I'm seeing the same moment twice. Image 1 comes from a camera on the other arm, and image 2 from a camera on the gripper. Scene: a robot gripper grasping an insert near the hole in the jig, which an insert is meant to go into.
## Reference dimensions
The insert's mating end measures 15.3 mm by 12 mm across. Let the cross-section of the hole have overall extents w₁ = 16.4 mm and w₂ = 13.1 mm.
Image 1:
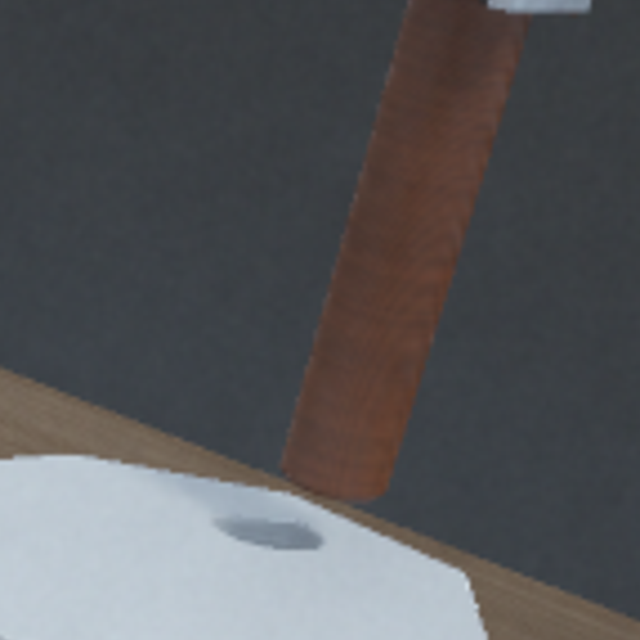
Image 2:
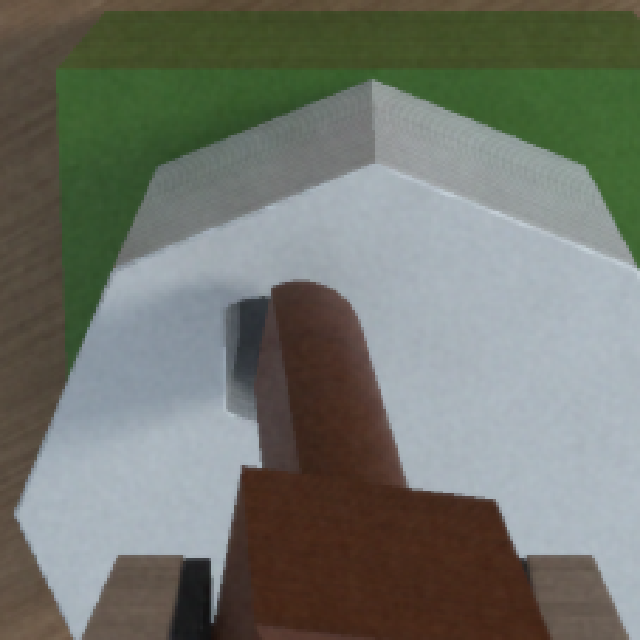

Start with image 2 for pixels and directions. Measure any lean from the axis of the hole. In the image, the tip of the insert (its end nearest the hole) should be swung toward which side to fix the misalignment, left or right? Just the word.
right

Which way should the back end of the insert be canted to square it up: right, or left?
It should be canted left.

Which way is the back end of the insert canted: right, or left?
It's canted right.

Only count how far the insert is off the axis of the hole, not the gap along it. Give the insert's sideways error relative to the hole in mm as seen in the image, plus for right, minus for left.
+4 mm

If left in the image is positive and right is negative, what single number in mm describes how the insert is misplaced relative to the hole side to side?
-4 mm

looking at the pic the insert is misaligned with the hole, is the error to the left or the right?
to the right

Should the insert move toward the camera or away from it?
away

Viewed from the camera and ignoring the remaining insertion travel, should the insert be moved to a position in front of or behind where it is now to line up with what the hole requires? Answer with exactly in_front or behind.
behind

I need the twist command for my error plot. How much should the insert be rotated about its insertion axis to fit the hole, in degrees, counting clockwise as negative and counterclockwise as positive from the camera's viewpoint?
10°
